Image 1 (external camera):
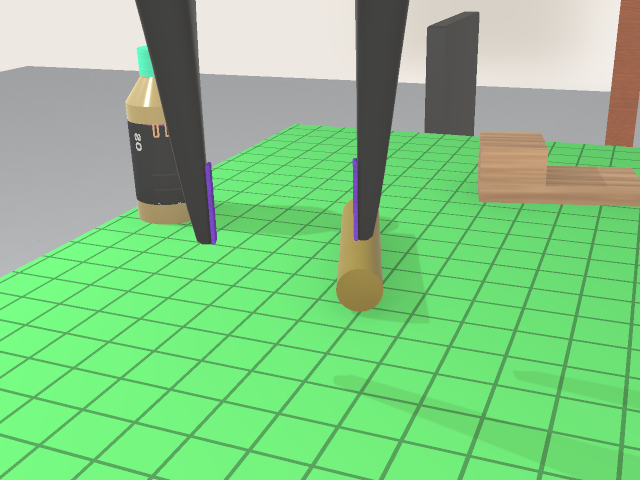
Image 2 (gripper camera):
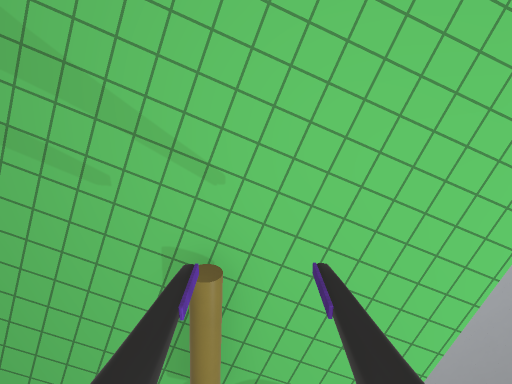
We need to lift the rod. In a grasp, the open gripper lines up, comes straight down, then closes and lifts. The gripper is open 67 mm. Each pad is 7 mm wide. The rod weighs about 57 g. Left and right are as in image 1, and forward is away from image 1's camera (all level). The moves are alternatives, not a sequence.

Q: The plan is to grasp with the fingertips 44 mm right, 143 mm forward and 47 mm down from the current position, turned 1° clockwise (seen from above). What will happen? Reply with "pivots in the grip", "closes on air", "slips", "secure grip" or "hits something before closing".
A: secure grip

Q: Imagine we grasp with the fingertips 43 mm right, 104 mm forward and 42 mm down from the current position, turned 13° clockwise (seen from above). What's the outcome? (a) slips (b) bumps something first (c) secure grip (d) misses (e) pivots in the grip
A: c

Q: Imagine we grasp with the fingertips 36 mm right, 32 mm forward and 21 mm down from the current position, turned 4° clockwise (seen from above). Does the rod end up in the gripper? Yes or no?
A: No

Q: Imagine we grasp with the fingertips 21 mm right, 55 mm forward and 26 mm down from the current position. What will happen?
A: The fingers miss it, and close on air.

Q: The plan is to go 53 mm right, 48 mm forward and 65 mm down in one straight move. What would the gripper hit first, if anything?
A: The table

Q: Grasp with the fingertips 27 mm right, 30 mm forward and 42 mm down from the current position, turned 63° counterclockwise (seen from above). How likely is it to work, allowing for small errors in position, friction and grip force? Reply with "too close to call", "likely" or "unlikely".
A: unlikely

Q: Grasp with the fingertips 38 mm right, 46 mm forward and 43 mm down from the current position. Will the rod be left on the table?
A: No

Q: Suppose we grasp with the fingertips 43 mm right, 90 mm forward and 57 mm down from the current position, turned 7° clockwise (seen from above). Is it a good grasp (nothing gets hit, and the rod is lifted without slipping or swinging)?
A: No.

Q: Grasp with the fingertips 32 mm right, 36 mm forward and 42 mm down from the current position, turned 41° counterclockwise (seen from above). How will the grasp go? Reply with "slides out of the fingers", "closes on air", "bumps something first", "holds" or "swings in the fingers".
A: slides out of the fingers

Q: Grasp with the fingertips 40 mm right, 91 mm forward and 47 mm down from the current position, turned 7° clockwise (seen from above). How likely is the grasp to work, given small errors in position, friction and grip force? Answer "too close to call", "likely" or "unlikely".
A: likely
